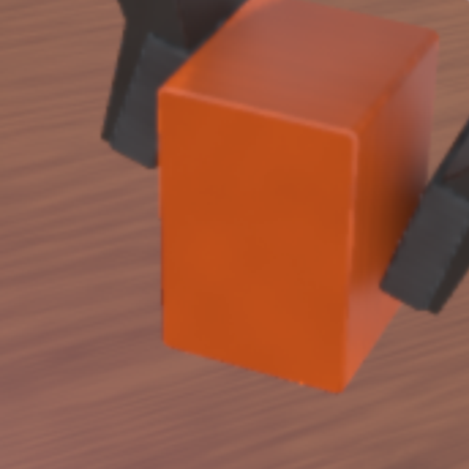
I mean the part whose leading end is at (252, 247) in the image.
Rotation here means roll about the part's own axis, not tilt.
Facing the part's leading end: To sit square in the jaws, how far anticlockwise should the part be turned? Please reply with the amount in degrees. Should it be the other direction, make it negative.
-18
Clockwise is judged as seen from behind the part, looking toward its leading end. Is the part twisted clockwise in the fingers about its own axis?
yes
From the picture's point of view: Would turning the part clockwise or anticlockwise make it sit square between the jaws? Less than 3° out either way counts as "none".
clockwise
